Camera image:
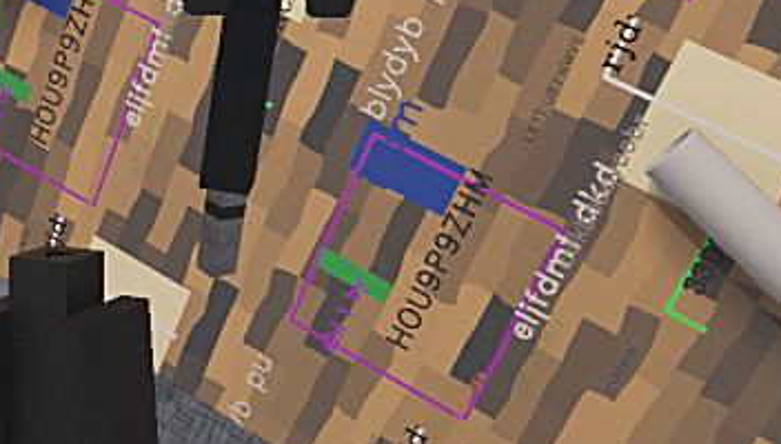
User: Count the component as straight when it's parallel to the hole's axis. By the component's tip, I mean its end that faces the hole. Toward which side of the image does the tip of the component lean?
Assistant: Left

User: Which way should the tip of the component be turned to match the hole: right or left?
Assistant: Right

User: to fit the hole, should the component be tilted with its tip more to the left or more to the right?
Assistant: right

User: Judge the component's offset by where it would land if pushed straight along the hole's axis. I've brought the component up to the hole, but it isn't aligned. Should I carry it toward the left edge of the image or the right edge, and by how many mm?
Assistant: The left edge, 18 mm

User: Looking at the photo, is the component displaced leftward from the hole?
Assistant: No

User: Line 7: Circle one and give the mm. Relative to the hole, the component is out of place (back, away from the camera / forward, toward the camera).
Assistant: Forward, toward the camera, 30 mm

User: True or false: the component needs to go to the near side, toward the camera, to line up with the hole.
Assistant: False

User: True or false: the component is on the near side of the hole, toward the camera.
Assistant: True
